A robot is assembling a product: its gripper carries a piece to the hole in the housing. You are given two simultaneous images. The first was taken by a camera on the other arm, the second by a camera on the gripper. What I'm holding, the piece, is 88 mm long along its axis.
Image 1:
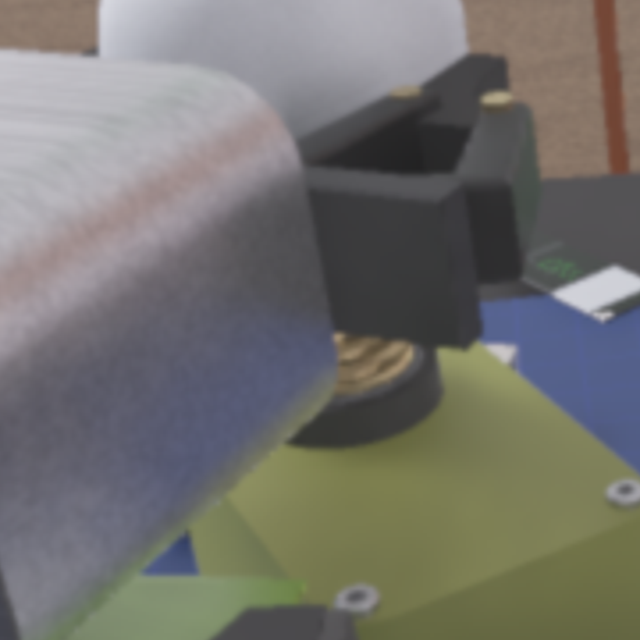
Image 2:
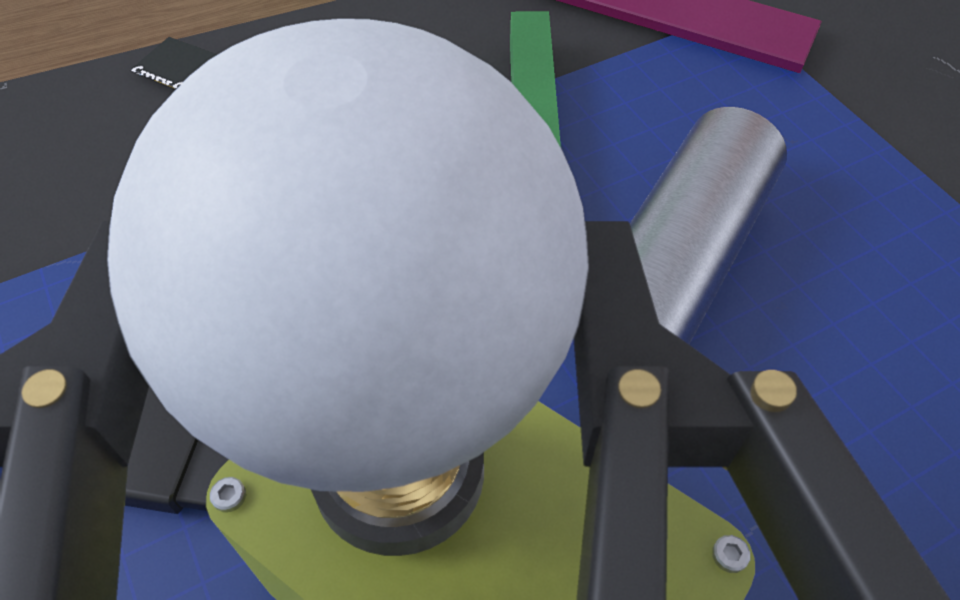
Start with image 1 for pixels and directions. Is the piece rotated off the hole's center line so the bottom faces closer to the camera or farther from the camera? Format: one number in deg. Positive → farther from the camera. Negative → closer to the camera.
0
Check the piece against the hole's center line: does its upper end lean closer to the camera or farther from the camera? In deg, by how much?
0°
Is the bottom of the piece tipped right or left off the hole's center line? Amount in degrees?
1° left
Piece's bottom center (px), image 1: (343, 364)
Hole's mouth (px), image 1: (344, 365)
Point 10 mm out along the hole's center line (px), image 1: (335, 315)
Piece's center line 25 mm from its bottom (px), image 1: (321, 237)
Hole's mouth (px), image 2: (395, 454)
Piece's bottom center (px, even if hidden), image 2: (394, 454)
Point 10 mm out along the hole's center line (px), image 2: (390, 431)
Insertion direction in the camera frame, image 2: [0.00, 0.57, 0.82]
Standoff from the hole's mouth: 0.3 mm
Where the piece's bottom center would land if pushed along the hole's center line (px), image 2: (394, 454)
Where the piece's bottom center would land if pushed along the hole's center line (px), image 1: (343, 365)
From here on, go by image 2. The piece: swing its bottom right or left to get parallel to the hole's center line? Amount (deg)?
1° right
